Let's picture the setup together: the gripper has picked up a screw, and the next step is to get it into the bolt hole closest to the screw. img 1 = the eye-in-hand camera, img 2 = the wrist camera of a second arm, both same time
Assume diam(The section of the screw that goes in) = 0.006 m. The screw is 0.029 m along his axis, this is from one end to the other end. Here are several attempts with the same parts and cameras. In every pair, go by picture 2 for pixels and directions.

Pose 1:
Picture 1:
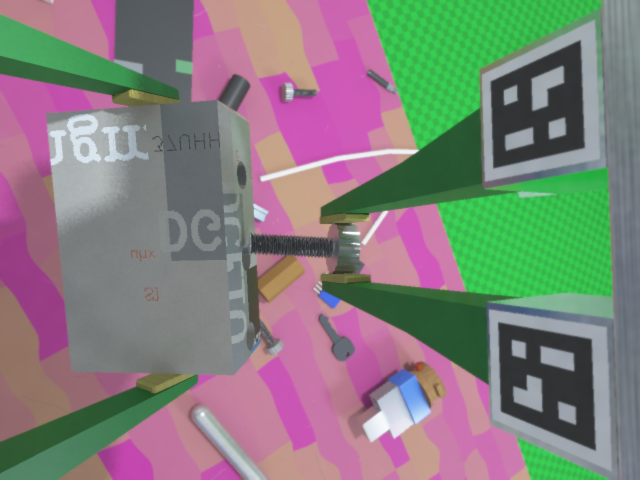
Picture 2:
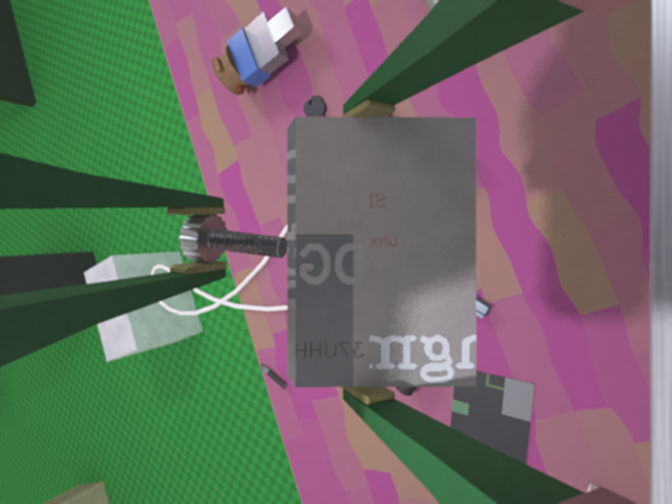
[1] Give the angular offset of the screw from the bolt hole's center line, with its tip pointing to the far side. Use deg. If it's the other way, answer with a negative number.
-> -22
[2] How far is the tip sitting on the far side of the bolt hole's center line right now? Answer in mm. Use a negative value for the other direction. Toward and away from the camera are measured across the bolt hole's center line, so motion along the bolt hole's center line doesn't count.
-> -2
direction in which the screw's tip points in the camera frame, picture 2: [0.93, 0.12, -0.35]
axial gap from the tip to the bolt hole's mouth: 2 mm

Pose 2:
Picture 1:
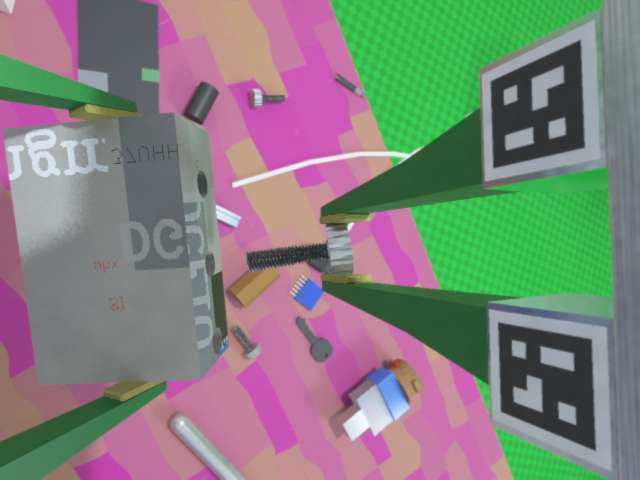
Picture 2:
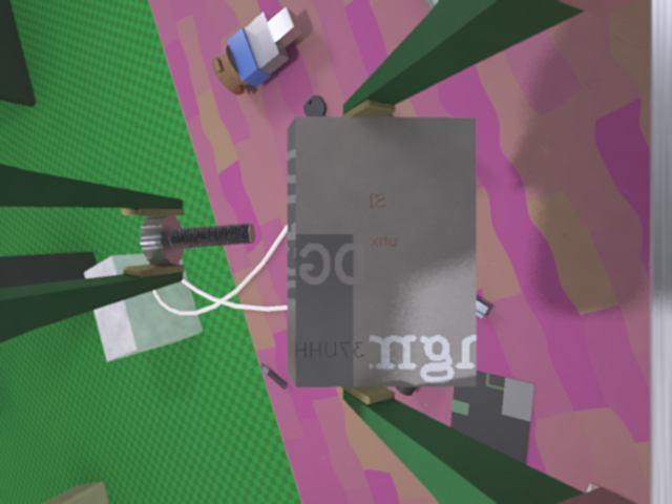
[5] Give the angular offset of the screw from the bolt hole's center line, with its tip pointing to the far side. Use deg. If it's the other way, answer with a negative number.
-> -5
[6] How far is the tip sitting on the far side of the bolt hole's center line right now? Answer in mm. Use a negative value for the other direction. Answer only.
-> 1
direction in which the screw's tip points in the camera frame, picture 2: [0.99, -0.07, -0.08]
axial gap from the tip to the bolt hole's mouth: 10 mm

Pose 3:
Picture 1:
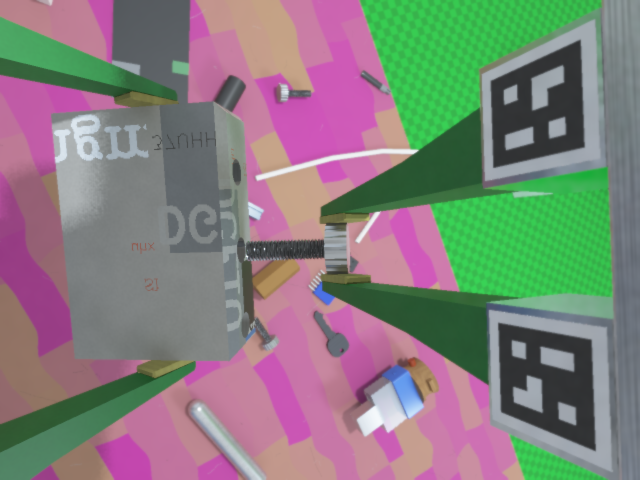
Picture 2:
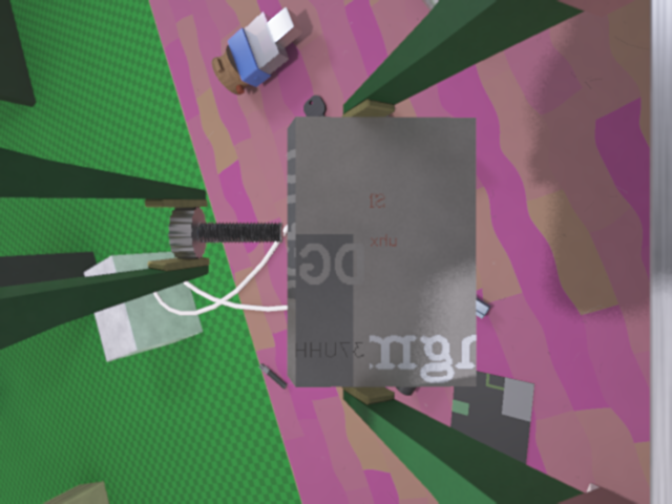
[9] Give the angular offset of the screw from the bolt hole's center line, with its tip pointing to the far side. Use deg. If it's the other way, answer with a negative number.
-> 0
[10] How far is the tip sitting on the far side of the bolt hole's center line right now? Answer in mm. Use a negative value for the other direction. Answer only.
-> 0
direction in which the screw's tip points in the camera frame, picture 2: [1.00, 0.00, 0.01]
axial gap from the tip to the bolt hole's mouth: 2 mm
